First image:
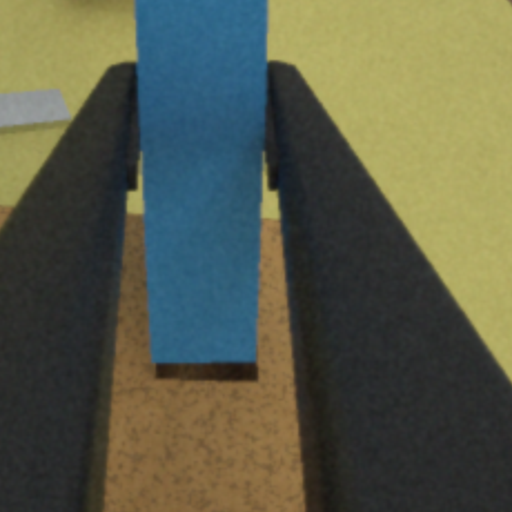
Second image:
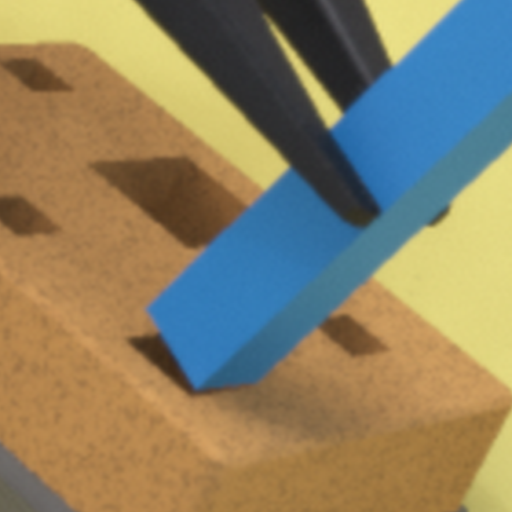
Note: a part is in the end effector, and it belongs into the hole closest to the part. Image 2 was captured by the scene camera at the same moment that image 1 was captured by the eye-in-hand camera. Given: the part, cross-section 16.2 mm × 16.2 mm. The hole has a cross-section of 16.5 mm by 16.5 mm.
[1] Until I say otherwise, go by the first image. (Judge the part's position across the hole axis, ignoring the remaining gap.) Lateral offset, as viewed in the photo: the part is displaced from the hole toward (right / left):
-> Left
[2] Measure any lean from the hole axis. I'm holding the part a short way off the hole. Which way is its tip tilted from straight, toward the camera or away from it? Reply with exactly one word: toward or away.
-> toward
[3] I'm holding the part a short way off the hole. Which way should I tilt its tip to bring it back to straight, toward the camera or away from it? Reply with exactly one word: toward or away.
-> away
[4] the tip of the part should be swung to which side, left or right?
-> left
